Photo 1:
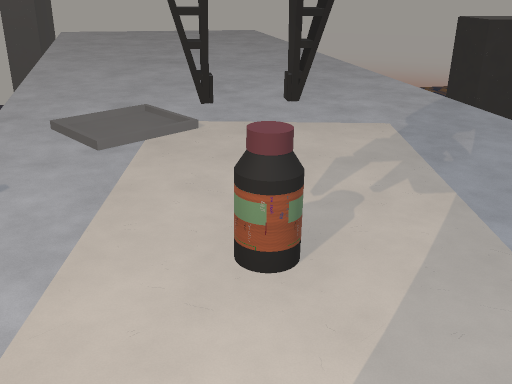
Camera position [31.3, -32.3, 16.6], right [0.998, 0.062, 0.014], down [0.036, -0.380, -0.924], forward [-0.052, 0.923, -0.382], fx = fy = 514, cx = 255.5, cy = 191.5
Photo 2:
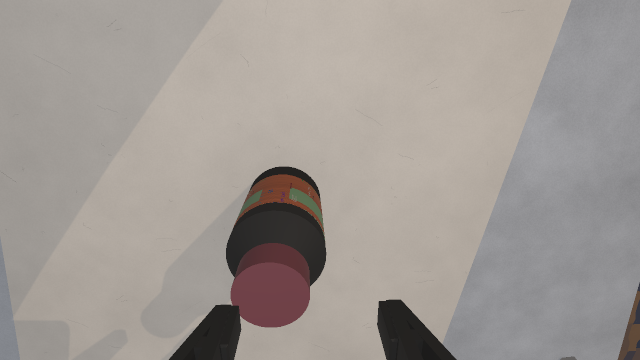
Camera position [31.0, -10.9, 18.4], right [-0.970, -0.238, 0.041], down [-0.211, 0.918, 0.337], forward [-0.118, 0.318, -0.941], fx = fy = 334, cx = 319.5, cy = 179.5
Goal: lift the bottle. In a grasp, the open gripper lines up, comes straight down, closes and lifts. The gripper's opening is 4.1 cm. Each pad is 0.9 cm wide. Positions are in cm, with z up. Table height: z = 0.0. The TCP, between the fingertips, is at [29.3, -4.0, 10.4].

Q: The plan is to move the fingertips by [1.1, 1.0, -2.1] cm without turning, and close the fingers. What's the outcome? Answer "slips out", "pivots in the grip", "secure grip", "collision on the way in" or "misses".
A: secure grip

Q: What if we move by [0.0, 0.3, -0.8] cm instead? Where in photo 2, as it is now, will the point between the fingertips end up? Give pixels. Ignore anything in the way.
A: [307, 304]

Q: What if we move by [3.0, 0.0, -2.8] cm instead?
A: [229, 246]

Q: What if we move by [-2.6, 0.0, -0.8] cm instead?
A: [384, 309]

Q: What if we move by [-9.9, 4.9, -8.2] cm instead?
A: [447, 308]

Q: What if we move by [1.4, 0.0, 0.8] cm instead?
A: [259, 327]

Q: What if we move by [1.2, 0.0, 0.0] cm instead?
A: [270, 308]

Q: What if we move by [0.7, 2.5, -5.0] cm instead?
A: [281, 277]

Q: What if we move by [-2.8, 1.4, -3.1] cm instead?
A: [367, 298]
